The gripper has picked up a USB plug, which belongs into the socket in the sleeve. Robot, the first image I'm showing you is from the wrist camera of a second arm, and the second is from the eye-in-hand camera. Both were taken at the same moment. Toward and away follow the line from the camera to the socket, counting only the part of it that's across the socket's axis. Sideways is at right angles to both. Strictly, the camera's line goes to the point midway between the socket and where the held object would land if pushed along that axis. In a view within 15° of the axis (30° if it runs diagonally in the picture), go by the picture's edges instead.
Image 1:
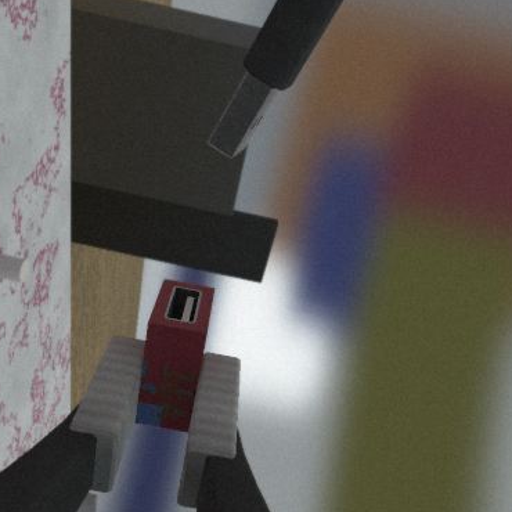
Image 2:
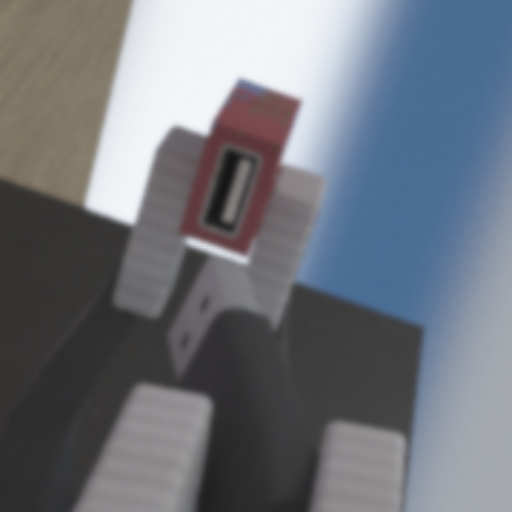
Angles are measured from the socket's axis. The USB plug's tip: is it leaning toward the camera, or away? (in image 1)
away

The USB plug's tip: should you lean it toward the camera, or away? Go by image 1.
toward

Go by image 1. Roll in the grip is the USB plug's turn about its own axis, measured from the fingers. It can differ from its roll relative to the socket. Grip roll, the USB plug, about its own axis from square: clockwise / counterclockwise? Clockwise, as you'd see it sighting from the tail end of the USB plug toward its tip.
clockwise

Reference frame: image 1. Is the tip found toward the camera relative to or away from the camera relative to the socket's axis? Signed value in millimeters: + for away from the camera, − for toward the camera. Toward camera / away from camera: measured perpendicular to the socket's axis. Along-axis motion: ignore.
-1.3

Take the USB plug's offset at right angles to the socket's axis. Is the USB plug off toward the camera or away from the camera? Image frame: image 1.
toward the camera

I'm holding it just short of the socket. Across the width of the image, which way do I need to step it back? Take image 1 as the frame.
To the left.

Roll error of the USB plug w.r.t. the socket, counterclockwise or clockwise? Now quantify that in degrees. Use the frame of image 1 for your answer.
clockwise, 9°

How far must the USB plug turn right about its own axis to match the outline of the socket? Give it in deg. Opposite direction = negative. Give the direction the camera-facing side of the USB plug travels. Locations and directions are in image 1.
9

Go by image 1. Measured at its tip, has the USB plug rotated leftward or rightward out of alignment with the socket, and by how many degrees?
Leftward, 20°

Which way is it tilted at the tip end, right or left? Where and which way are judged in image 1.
left

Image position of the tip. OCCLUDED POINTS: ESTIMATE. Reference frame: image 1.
(226, 145)

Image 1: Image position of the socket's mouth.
(184, 304)

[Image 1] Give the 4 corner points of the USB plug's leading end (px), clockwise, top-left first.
(206, 143), (223, 133), (245, 148), (231, 159)

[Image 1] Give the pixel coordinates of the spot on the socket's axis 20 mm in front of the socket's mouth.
(200, 203)

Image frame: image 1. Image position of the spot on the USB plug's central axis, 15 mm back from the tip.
(277, 58)

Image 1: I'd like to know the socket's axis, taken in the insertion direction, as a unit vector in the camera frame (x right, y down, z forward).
[-0.17, 0.87, 0.47]

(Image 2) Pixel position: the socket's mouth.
(229, 191)

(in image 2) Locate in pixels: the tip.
(205, 300)

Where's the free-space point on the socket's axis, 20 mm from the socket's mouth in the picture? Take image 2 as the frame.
(202, 247)

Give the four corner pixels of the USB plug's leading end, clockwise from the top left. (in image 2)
(209, 253), (244, 265), (201, 345), (166, 335)

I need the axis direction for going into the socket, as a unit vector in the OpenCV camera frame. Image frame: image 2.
[0.07, -0.45, 0.89]

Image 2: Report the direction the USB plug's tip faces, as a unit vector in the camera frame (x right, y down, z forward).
[-0.26, -0.55, 0.79]

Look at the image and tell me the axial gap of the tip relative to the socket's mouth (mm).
30.7 mm

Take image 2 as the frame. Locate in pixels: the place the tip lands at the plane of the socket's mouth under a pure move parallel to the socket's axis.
(246, 205)

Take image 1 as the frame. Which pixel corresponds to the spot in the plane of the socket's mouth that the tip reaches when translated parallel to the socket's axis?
(197, 309)

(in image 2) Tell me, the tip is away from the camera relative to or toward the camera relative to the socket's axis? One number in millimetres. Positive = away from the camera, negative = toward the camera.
0.9

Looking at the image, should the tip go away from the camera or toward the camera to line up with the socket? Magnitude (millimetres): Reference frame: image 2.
toward, 0.9 mm
